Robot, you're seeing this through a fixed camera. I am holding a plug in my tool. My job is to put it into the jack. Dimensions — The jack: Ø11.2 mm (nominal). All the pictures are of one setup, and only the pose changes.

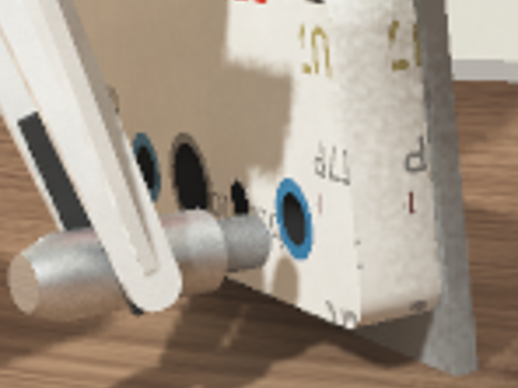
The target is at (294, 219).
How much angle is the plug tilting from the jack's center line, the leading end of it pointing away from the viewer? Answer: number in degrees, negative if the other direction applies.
12
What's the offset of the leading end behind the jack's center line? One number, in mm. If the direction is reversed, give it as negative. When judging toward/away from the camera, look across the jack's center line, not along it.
-1.2
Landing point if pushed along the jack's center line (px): (299, 231)
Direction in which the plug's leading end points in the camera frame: [0.75, -0.12, 0.66]

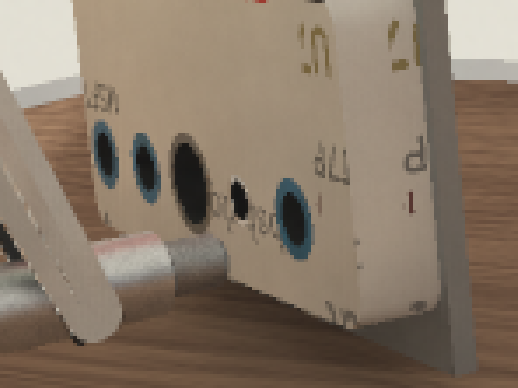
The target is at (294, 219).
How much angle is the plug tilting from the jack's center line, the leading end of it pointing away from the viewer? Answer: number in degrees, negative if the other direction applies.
4
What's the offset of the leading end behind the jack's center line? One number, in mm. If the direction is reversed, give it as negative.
-7.3
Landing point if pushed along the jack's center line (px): (313, 238)
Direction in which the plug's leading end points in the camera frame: [0.82, -0.18, 0.55]

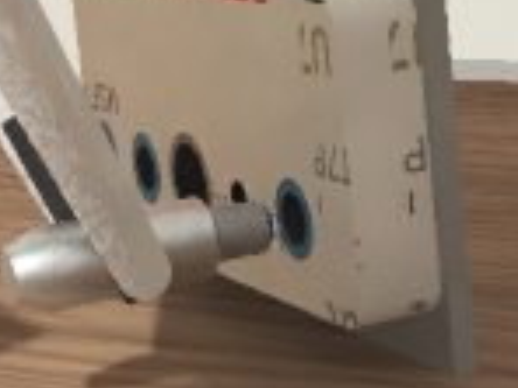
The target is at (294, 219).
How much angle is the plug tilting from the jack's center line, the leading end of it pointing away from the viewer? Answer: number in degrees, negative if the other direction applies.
0
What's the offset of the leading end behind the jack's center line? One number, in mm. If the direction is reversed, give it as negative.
0.0
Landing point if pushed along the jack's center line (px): (294, 219)
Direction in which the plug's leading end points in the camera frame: [0.86, -0.17, 0.48]

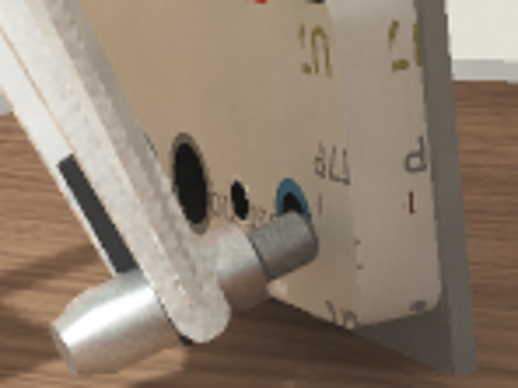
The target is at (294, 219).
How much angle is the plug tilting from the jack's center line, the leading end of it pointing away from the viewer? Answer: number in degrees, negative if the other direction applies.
-7
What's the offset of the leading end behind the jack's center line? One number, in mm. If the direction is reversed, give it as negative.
-9.9
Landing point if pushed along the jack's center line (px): (317, 231)
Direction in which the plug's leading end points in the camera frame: [0.84, -0.40, 0.38]
